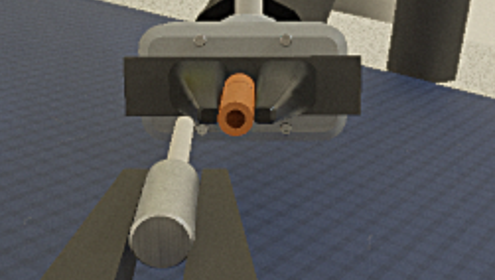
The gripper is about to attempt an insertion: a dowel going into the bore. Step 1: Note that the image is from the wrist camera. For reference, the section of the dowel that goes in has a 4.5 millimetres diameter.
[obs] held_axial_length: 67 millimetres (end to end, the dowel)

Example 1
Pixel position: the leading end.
(184, 124)

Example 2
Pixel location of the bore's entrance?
(235, 119)

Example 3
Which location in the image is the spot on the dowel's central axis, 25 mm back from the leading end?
(177, 158)

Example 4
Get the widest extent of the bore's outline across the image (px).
20 px

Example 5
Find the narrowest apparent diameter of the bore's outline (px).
19 px

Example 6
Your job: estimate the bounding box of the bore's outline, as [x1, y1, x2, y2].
[225, 109, 245, 128]

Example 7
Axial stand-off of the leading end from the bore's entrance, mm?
28.8 mm

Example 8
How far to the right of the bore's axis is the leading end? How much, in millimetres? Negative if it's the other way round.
-12.9

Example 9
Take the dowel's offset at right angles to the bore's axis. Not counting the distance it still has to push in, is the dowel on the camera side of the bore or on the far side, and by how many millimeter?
On the camera side, 3.8 mm.

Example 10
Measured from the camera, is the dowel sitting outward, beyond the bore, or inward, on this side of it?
Inward

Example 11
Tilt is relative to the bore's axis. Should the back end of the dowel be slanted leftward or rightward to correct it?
It should be slanted leftward.

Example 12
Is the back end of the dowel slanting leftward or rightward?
It slants rightward.

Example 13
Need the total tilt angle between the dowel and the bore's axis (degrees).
2 deg
